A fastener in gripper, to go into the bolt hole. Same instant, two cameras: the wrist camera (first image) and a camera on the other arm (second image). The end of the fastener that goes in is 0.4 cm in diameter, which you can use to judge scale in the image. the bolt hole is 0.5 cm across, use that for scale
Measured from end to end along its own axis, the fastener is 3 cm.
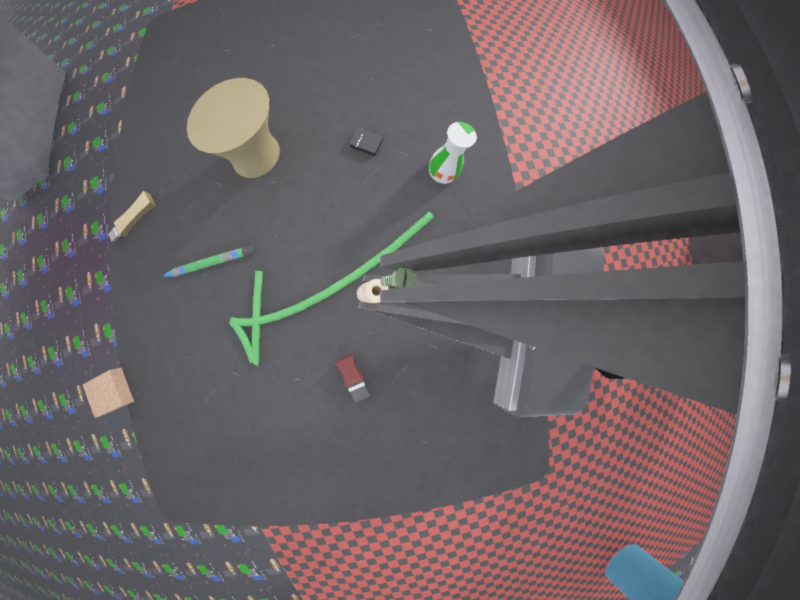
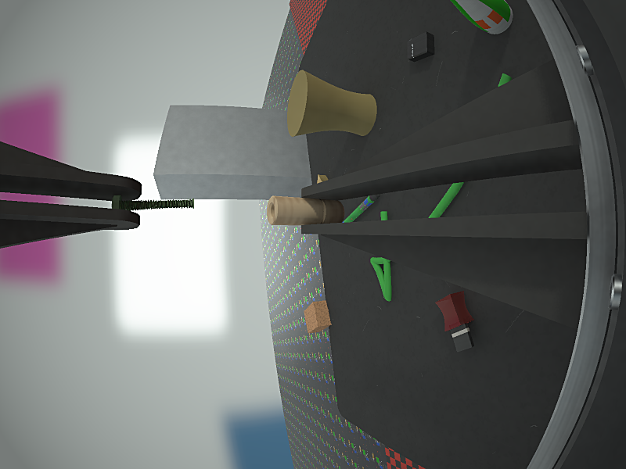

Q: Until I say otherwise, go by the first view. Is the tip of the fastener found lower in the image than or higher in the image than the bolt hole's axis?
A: Higher
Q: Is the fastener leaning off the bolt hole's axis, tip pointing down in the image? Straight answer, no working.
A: No
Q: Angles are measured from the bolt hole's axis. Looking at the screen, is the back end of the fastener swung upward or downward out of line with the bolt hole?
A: downward
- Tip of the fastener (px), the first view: [384, 281]
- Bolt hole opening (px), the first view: [376, 290]
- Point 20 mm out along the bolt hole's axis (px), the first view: [385, 288]
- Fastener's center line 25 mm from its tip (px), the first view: [401, 279]
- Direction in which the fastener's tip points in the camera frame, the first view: [-0.26, -0.03, 0.97]
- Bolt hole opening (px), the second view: [271, 210]
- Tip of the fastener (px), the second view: [193, 203]
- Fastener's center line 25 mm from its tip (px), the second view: [126, 205]
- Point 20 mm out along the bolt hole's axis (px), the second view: [219, 208]
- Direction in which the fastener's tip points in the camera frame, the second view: [0.86, -0.05, 0.50]
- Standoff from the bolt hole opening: 2.93 cm
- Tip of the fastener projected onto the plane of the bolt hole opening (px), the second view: [268, 206]
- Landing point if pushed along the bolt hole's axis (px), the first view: [372, 286]
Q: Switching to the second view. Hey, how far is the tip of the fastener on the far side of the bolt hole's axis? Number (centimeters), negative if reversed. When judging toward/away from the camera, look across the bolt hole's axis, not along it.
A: 0.29
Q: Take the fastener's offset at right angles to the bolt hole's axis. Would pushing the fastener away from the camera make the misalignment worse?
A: Yes
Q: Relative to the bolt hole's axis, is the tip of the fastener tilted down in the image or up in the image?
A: Up
